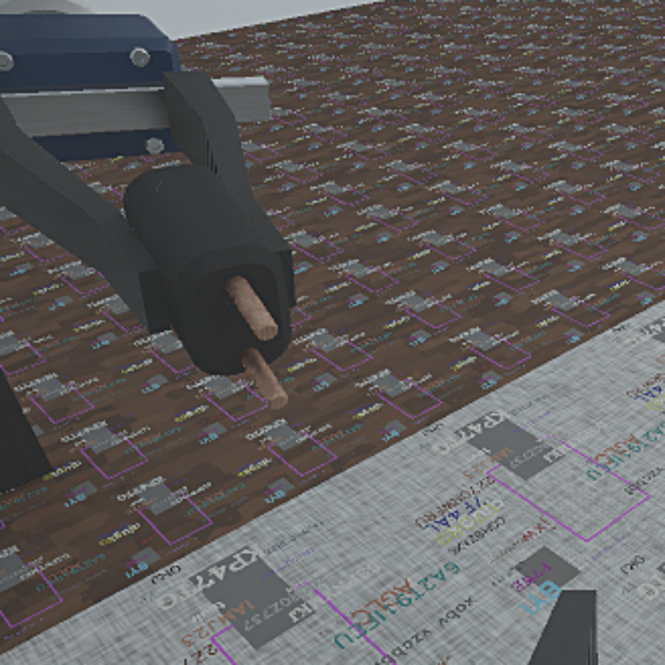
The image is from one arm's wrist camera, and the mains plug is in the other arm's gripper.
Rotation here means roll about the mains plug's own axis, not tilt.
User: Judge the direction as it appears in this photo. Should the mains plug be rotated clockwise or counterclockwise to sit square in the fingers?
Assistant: clockwise
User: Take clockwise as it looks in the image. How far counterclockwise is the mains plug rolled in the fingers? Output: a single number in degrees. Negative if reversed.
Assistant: 4
